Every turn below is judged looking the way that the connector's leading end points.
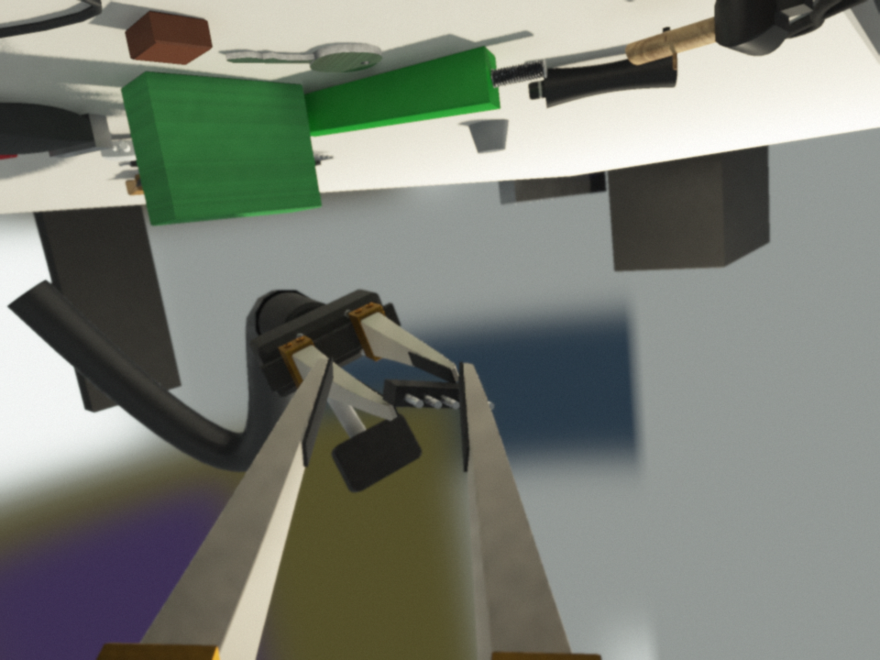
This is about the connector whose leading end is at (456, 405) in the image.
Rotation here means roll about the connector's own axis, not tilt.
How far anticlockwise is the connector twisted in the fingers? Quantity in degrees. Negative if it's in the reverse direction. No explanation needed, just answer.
31
